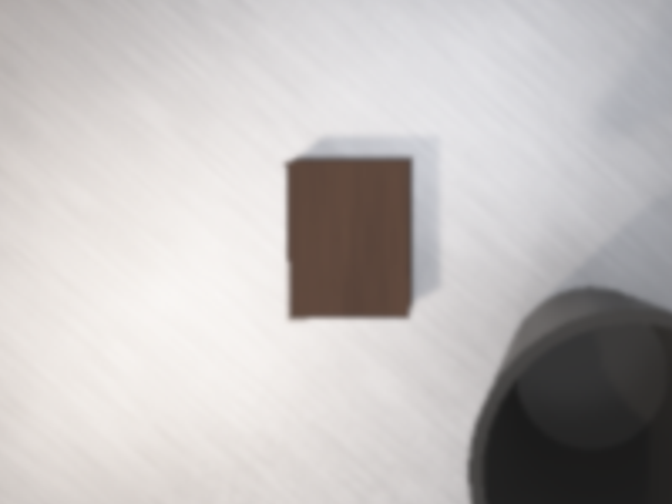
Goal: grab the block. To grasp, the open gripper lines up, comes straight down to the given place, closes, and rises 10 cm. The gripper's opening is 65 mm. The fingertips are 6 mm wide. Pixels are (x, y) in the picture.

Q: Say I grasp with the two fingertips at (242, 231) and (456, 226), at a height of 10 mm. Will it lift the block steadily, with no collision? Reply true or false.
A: true
